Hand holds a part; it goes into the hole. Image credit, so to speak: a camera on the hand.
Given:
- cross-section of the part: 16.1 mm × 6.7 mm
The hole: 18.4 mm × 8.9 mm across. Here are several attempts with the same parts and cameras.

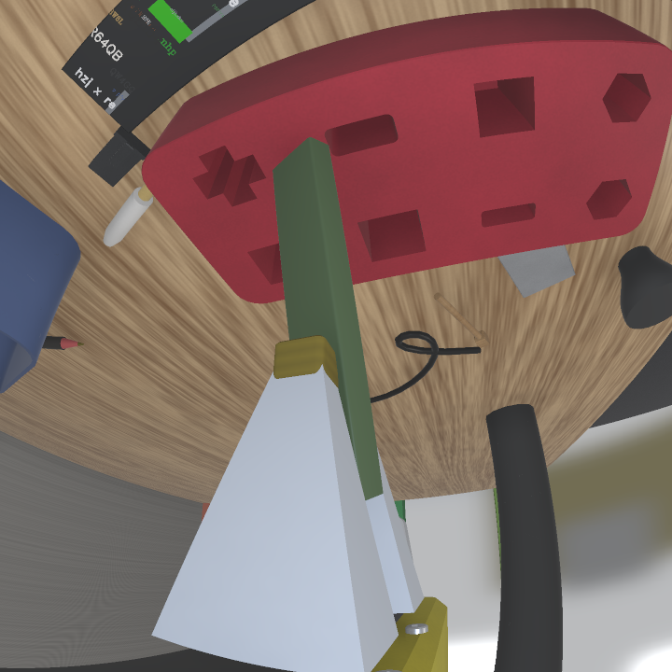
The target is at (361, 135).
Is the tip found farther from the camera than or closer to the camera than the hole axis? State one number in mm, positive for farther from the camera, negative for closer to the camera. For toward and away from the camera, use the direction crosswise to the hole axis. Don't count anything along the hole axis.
4

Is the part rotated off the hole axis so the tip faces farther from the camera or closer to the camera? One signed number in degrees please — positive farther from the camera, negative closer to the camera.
-21

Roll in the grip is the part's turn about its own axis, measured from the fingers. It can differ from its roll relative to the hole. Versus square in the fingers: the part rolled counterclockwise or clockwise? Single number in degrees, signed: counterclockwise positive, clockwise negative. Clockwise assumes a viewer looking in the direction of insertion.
31
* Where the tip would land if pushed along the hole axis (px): (300, 149)

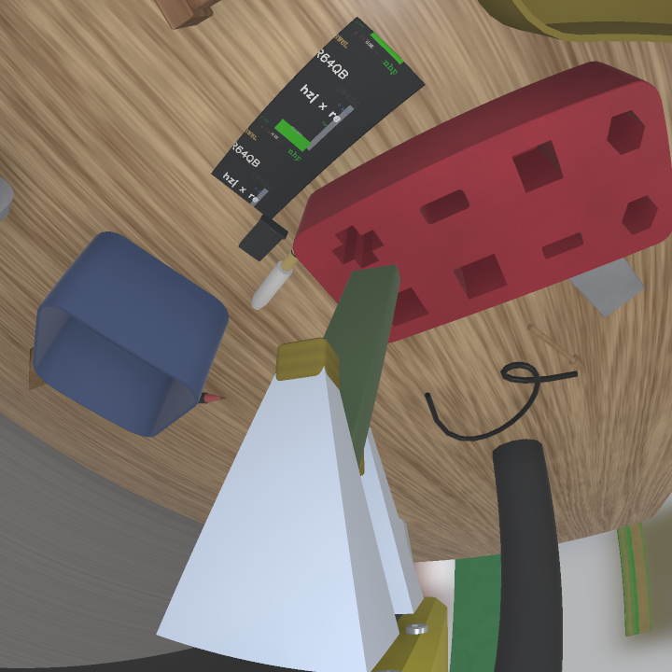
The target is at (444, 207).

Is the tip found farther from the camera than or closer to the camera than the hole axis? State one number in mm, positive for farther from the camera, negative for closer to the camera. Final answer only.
10

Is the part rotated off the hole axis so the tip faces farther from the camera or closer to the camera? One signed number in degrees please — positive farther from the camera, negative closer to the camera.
12

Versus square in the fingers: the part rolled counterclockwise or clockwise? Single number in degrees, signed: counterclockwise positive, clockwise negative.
3
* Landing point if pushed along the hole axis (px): (377, 233)

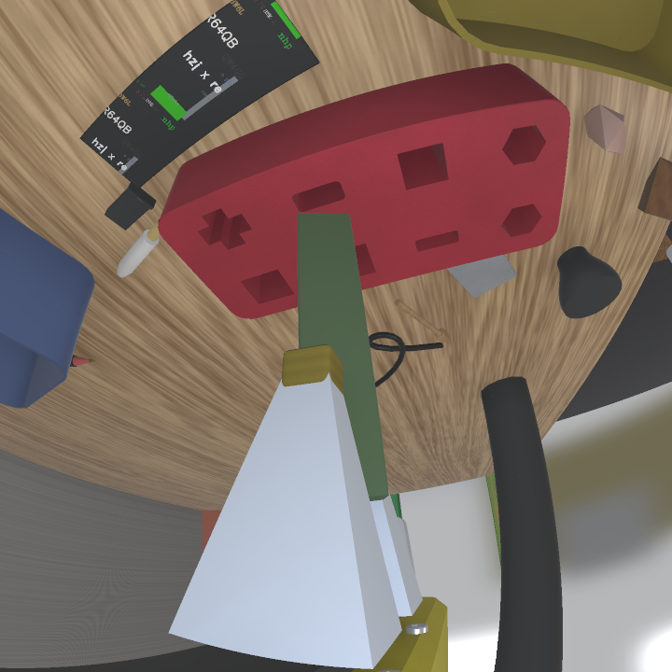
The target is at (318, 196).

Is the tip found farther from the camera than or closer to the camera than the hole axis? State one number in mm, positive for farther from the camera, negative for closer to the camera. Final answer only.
-6

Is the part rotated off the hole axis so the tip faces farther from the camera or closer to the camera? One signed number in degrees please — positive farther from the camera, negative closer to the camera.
1

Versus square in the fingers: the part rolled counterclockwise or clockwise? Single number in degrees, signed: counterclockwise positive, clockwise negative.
-23
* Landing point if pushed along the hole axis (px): (319, 182)

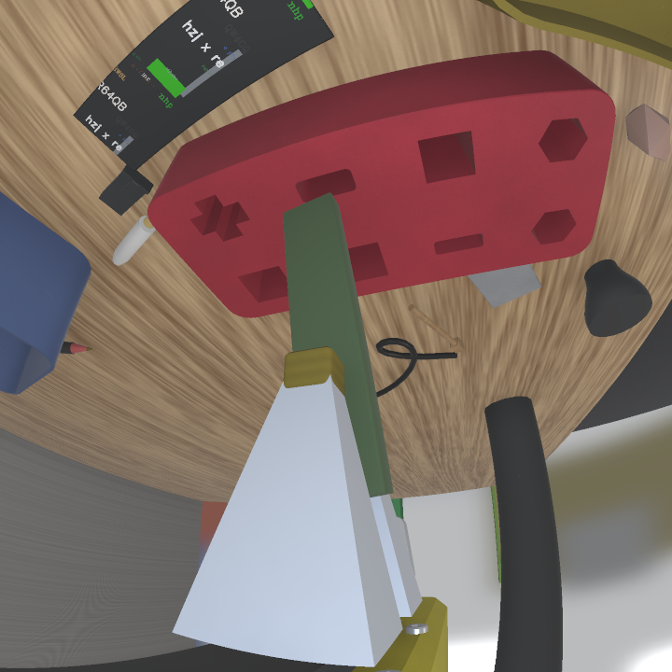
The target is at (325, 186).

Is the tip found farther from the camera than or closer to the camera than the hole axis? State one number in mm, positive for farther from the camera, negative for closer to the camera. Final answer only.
2

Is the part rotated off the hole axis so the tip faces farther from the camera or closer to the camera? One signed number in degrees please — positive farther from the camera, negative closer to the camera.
-2

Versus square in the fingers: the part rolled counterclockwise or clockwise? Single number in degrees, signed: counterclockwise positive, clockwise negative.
6
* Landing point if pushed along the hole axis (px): (312, 190)

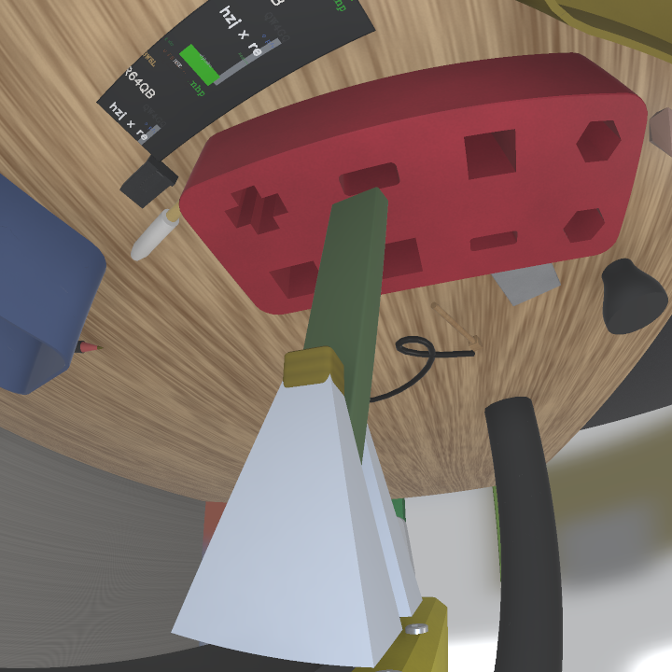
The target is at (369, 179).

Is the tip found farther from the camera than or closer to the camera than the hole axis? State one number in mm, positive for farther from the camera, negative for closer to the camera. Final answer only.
1

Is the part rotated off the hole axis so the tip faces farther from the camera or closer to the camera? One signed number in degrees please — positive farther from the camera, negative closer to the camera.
-5

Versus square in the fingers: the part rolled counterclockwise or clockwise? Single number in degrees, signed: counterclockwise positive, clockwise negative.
17
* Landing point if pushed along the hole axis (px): (357, 182)

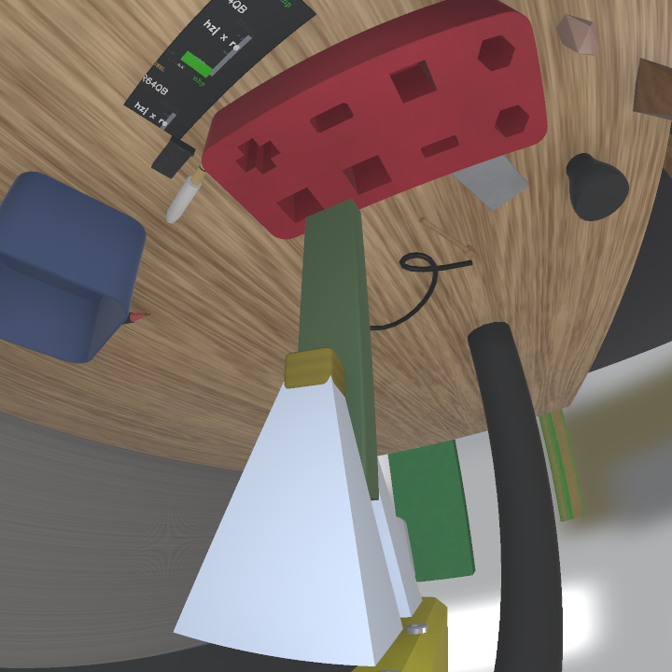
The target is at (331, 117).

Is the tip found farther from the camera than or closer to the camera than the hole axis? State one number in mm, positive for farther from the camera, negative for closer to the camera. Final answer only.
-5

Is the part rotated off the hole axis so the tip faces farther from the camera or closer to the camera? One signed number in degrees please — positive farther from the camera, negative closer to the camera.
5

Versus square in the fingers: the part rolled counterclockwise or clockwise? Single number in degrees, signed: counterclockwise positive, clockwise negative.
10
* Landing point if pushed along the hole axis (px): (317, 111)

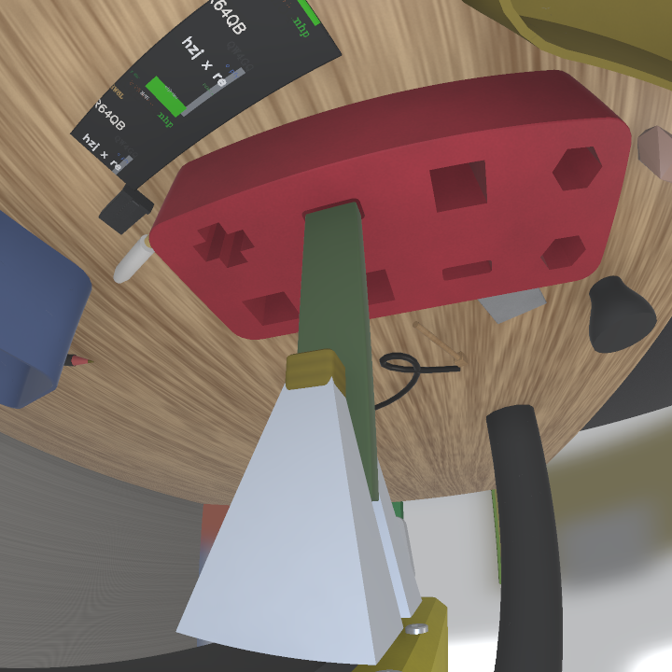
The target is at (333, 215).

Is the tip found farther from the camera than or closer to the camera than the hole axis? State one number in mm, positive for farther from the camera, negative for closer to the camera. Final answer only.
0

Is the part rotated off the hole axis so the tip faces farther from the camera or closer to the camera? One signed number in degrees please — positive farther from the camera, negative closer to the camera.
0

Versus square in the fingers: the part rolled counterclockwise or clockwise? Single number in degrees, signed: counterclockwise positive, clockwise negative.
0
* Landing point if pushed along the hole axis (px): (333, 215)

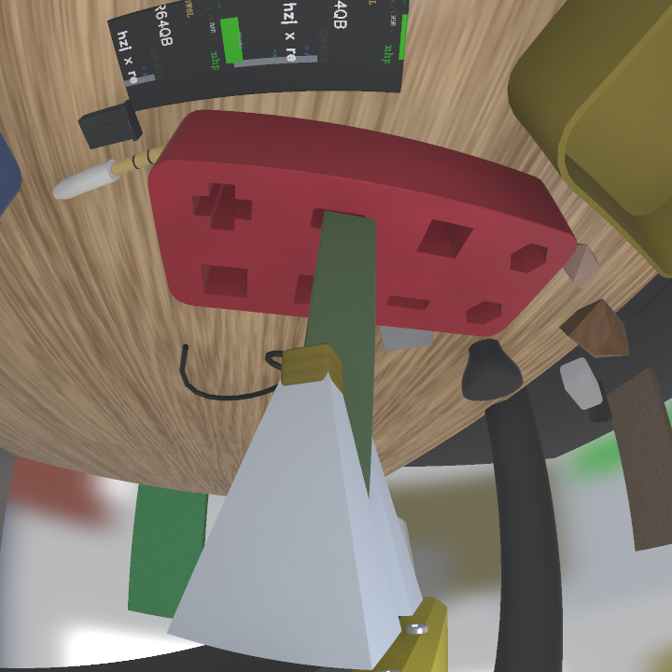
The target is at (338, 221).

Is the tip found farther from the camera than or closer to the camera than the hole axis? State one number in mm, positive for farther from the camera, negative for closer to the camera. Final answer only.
-6

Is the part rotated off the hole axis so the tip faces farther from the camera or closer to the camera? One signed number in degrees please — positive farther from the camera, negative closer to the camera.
2

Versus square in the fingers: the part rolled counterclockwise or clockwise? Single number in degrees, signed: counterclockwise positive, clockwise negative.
-27
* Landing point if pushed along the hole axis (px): (347, 206)
